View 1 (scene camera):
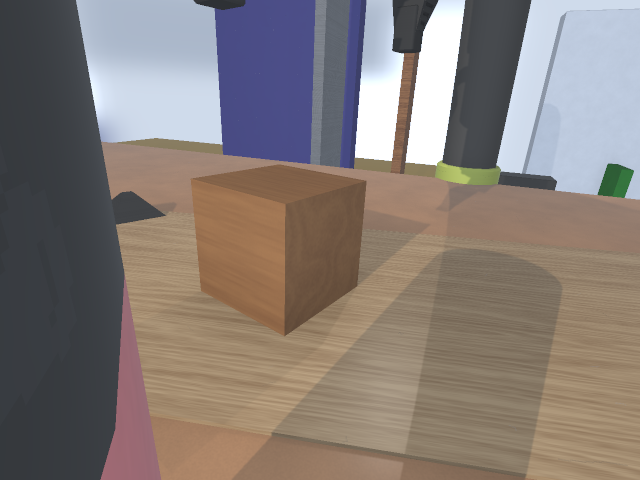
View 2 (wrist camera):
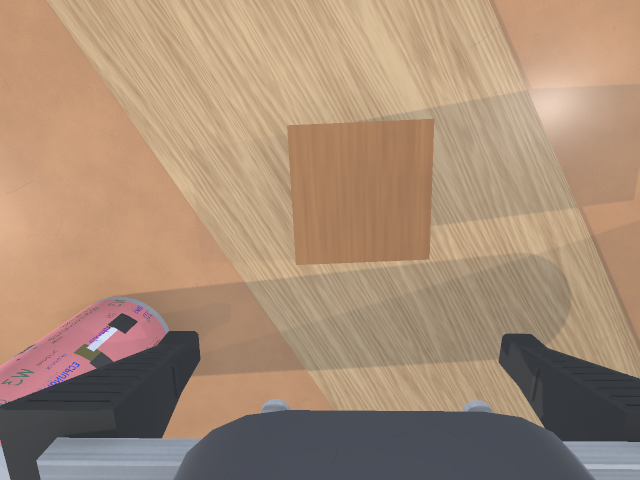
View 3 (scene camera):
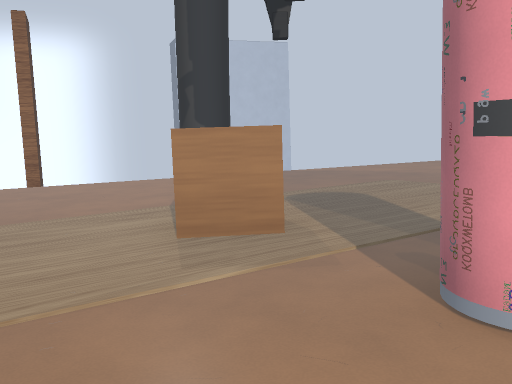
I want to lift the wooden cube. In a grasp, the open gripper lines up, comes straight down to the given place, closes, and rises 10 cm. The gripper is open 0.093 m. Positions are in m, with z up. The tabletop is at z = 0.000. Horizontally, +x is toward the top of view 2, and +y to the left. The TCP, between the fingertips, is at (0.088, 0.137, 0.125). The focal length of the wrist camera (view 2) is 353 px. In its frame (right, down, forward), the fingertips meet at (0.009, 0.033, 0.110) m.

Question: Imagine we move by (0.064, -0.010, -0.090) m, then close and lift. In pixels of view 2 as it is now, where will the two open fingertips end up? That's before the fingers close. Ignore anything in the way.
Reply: (266, 138) and (448, 140)

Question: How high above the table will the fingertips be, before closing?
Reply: 0.035 m

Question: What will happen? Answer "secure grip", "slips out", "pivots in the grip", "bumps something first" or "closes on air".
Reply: secure grip

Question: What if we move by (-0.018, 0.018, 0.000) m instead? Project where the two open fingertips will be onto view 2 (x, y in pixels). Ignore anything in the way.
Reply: (149, 395) and (438, 397)

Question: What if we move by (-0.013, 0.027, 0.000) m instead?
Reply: (119, 383) and (410, 386)

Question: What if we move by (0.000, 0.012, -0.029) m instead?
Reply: (192, 306) and (431, 308)
